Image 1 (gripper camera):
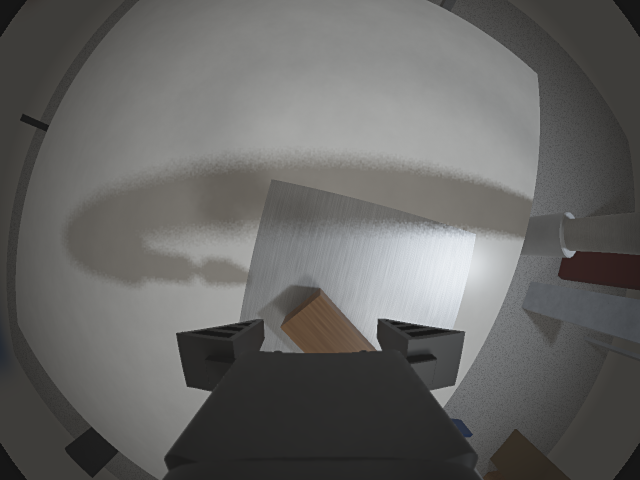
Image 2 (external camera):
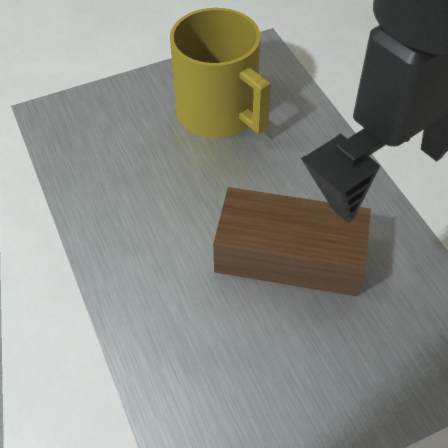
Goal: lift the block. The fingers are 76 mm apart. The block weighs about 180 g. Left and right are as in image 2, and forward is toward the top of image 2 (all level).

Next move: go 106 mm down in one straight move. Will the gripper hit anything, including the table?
No.
